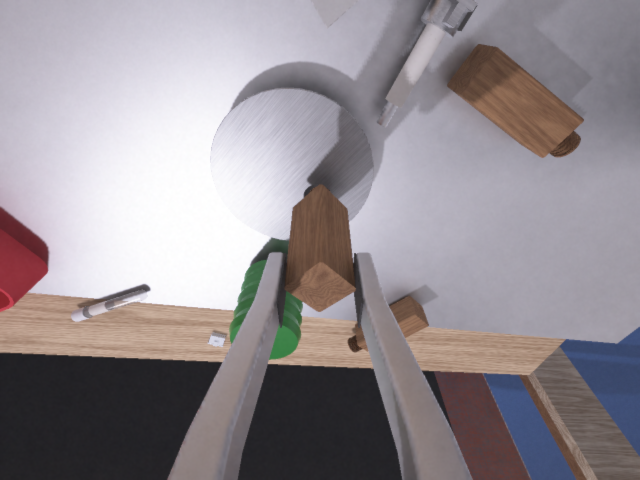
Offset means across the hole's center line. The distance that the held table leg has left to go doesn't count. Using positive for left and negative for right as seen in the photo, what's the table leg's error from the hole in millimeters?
-3 mm

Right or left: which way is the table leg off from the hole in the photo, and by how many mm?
Right, 3 mm
